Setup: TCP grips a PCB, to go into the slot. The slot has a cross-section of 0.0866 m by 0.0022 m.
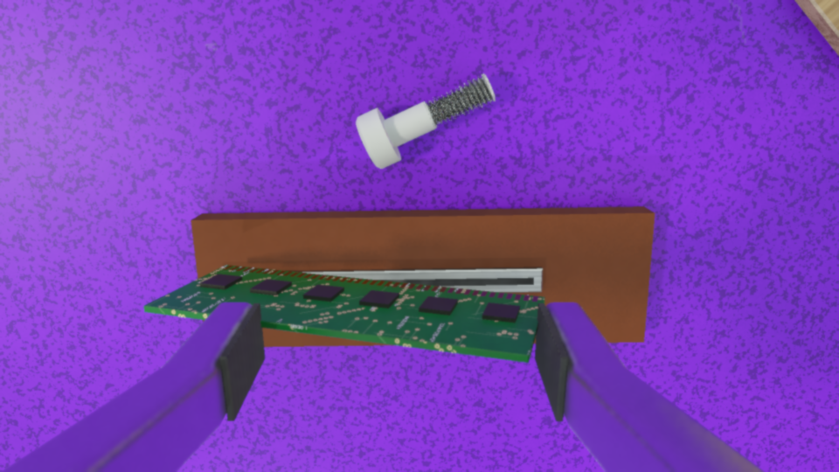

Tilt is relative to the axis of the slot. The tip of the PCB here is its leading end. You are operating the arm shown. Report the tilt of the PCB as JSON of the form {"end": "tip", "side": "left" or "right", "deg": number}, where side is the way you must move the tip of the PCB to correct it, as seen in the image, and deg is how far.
{"end": "tip", "side": "left", "deg": 16}
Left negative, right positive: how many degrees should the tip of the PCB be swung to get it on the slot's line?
-16°
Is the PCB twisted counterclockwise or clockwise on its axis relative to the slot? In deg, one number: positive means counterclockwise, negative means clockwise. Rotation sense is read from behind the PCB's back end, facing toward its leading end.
-1
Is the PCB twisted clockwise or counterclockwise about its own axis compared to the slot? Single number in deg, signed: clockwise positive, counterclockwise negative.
1
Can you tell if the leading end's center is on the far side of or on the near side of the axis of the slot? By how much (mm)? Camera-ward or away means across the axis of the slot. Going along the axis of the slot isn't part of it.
Near side, 6 mm
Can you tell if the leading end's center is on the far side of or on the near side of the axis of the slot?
Near side
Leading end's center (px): x=373, y=282
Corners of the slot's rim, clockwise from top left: x=232, y=281, x=528, y=277, x=528, y=285, x=232, y=289
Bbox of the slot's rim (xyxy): [232, 277, 528, 289]
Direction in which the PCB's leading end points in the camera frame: [0.29, -0.24, 0.93]
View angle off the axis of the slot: 20 degrees
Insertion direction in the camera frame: [0.01, -0.25, 0.97]
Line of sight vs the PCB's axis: 29 degrees
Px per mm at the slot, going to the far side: 3.3
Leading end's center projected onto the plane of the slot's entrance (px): x=377, y=263
